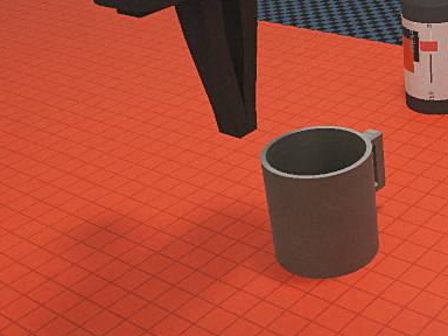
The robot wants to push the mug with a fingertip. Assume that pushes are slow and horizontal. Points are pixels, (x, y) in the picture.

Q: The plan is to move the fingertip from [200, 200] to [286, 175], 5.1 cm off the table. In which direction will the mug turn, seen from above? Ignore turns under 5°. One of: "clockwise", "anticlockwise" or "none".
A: clockwise
